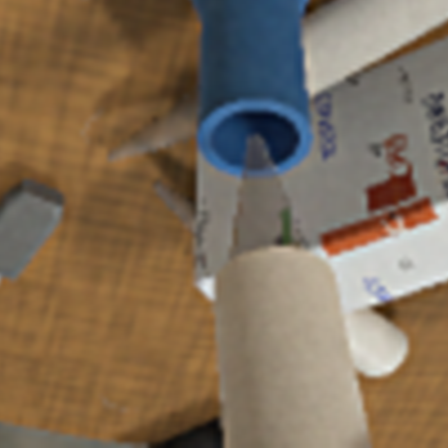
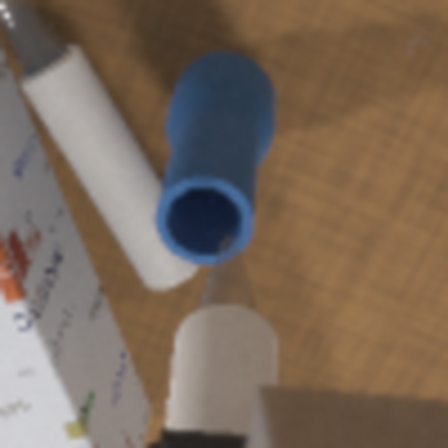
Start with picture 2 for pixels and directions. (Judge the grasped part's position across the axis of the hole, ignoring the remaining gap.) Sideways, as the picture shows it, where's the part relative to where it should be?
Too far right
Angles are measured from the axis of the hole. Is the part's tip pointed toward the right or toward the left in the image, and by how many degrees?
Toward the left, 3°
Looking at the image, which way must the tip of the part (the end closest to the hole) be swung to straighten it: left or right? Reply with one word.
right
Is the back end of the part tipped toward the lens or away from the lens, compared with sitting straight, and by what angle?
Away from the lens, 3°
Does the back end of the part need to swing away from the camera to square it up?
No
